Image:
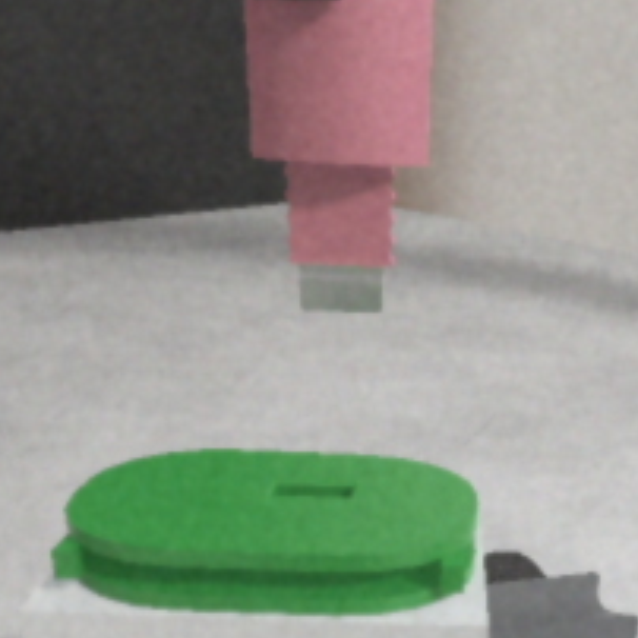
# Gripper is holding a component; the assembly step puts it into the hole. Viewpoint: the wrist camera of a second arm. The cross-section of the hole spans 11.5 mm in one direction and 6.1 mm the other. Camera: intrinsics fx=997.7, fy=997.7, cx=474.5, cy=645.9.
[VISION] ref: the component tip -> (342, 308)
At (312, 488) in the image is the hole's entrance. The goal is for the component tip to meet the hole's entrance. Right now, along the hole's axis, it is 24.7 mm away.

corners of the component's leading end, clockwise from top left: (306, 303), (381, 307), (380, 313), (302, 310)
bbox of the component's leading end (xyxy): [302, 303, 381, 313]
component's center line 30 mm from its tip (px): (339, 62)
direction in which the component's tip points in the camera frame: [-0.05, 0.89, 0.46]
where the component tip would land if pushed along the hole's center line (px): (344, 477)
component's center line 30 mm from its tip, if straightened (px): (339, 62)
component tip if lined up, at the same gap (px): (307, 313)

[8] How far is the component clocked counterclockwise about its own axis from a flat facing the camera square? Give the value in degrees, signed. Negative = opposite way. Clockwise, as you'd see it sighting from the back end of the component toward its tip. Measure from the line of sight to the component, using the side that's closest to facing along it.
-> -4

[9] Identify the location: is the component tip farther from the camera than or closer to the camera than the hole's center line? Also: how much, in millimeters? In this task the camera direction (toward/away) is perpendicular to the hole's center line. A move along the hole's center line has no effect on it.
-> farther, 5.2 mm

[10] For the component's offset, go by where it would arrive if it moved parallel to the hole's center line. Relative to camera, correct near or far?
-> Near

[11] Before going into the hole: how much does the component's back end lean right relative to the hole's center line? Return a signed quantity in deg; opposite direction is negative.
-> 0

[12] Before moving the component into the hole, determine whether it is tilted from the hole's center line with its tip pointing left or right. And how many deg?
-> 0 degrees
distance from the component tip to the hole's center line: 7.1 mm
